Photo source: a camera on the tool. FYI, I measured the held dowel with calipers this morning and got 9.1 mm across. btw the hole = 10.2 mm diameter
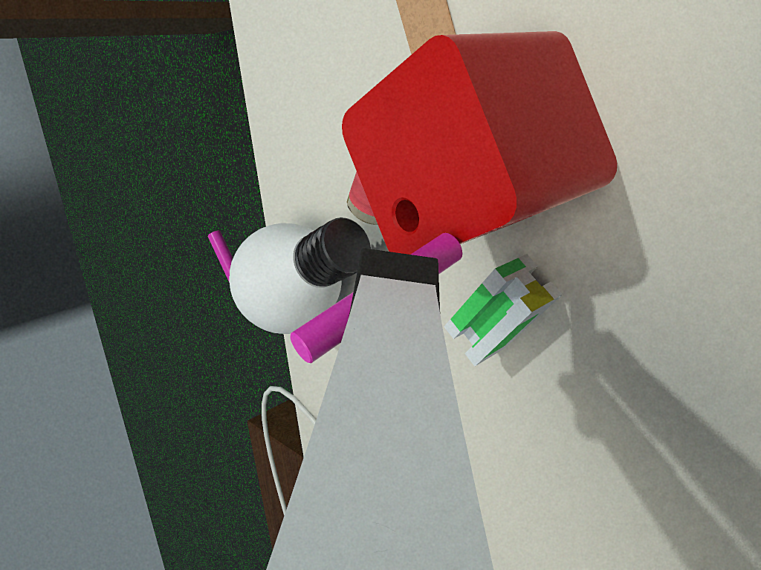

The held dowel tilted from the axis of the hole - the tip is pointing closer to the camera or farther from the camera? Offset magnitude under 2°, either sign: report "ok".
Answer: closer
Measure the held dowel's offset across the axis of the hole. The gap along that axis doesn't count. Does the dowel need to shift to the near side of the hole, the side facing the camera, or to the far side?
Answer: far
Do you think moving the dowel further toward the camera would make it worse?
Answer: Yes
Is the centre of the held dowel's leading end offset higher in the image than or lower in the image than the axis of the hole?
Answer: lower
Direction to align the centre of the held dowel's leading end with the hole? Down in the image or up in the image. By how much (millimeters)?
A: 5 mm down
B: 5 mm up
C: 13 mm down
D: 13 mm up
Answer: D
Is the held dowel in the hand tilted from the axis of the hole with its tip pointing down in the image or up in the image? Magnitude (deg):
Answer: 11.5° up
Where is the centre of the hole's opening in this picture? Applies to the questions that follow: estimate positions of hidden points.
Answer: [405, 216]
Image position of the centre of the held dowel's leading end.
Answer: [451, 246]
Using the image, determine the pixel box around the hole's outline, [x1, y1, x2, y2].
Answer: [393, 200, 417, 232]
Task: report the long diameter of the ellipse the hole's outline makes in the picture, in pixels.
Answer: 33
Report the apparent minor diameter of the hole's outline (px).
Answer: 23
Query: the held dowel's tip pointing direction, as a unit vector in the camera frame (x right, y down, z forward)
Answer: [0.75, -0.50, 0.43]
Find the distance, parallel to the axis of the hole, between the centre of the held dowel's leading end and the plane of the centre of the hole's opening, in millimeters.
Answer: 1 mm
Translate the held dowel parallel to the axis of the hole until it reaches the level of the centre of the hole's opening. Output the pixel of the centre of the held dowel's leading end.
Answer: [454, 245]
